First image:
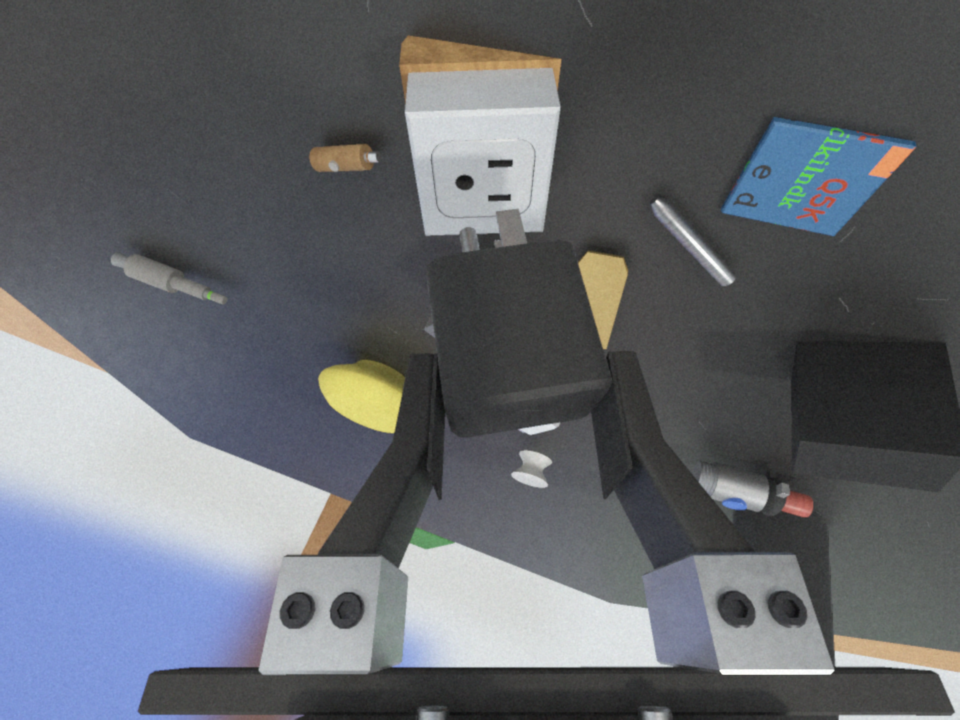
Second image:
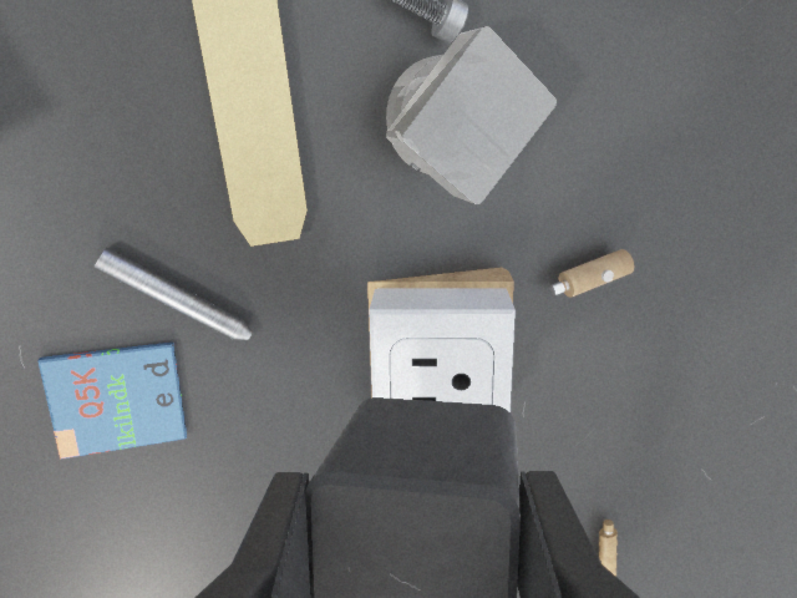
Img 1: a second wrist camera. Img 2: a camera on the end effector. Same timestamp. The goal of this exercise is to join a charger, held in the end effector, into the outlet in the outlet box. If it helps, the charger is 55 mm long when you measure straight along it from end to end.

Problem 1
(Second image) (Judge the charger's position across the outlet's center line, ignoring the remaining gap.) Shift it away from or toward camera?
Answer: Toward
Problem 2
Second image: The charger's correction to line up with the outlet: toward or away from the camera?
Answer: Toward
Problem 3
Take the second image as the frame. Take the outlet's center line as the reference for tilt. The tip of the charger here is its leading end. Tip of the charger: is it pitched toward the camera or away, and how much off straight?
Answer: Away, 8°
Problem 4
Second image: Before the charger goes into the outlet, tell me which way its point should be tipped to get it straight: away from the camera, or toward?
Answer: Toward
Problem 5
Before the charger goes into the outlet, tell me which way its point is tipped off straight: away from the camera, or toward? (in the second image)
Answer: Away
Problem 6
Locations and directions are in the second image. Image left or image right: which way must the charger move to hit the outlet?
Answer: Image right
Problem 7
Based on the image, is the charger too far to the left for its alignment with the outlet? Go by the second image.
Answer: Yes
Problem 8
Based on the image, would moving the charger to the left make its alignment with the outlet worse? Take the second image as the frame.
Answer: Yes
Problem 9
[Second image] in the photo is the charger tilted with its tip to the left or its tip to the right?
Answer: right
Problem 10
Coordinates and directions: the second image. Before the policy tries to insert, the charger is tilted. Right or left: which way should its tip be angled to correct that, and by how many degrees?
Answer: Left, 7 degrees
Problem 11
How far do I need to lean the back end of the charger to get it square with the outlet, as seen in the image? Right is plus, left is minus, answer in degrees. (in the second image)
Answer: 7°
